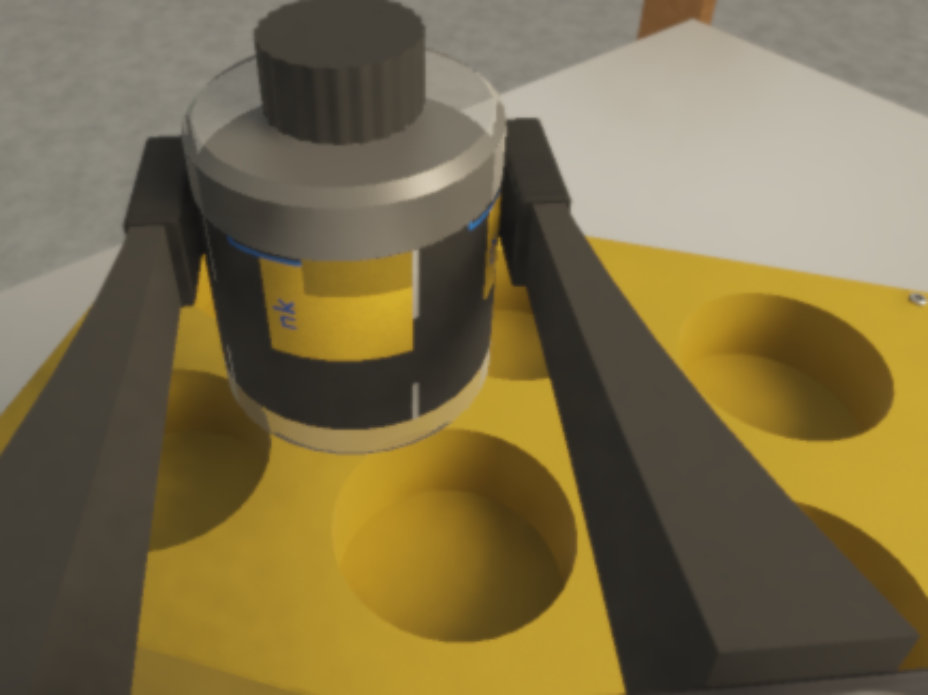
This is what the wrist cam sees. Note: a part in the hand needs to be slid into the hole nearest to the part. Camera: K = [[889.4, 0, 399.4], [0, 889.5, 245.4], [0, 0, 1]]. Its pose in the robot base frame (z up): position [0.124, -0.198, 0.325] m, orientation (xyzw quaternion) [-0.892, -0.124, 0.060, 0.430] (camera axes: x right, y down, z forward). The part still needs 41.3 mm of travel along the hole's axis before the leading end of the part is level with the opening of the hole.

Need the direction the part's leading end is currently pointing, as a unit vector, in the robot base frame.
[0.01, 0.00, -1.00]
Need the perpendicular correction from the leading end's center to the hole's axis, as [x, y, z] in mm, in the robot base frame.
[21.0, -3.2, 0.0]
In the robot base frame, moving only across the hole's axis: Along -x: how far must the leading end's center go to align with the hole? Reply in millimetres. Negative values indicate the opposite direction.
-21.0
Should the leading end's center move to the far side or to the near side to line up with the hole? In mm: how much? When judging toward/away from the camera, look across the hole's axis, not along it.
8.5 mm to the near side
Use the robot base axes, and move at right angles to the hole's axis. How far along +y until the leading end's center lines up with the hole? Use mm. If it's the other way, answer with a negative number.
-3.2
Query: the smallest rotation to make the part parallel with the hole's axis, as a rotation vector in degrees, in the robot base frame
[0, 1, 0]
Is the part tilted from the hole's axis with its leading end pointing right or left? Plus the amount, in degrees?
1° right
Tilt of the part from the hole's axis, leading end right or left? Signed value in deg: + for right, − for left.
1
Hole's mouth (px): (453, 524)
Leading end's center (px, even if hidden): (358, 356)
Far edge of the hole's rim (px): (450, 428)
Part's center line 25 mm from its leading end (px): (352, 255)
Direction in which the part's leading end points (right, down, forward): [0.01, 0.78, 0.62]
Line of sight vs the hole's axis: 34°
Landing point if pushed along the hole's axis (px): (364, 489)
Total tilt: 1°
